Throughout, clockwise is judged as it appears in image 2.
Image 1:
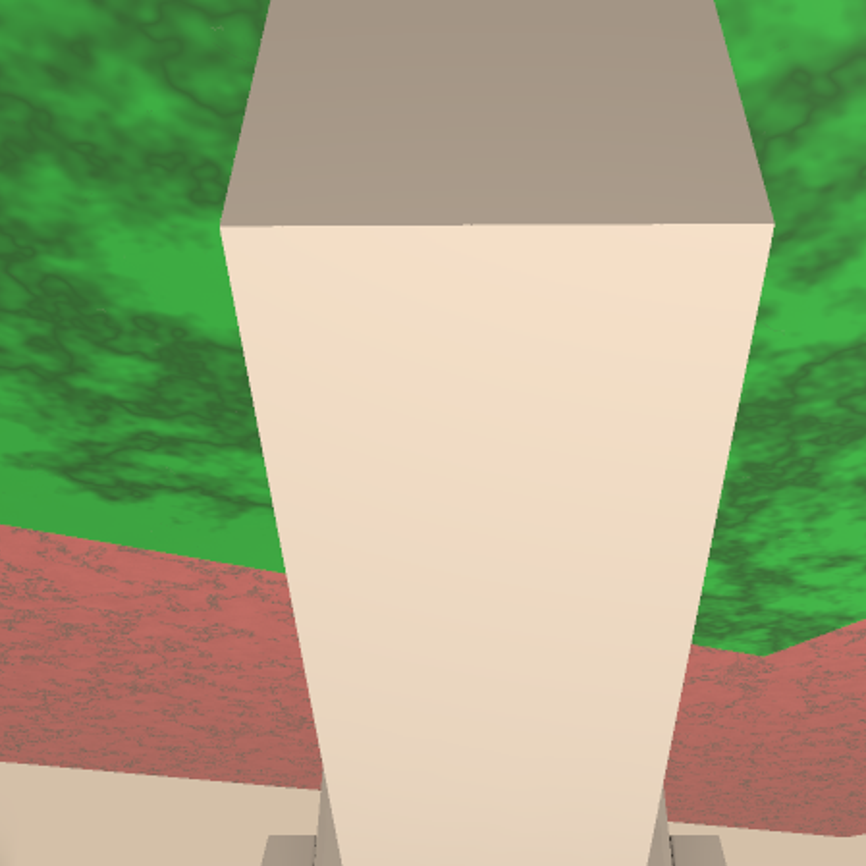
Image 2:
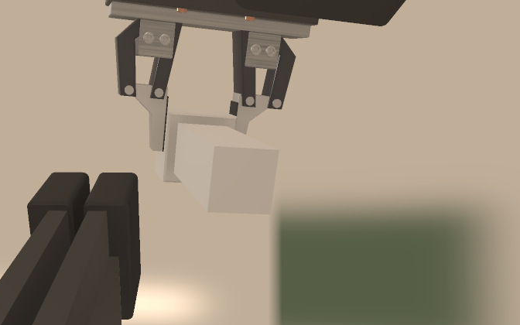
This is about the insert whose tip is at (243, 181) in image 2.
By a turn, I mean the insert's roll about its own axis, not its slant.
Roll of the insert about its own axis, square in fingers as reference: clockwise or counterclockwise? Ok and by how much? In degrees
Counterclockwise, 1 degree

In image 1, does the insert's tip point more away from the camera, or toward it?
Toward
